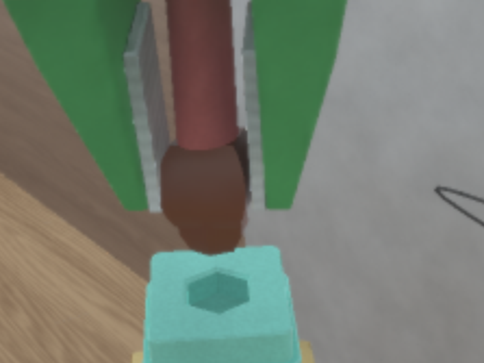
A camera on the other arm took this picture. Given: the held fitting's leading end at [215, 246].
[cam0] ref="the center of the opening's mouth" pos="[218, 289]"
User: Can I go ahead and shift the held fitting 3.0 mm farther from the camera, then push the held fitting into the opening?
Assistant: No. Swing the held fitting's tail end 12° closer to the camera, pivoting on its leading end. Roll it 12° counterclockwise, as seen from its tail end. Then make that move, and slide it straight in.
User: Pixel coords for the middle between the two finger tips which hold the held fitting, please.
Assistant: [211, 184]
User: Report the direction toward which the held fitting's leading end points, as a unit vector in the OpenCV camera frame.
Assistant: [0.04, 0.94, 0.34]
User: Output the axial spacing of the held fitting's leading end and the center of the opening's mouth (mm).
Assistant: 11.4 mm
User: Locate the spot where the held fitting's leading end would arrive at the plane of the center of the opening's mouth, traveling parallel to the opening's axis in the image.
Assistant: [218, 299]
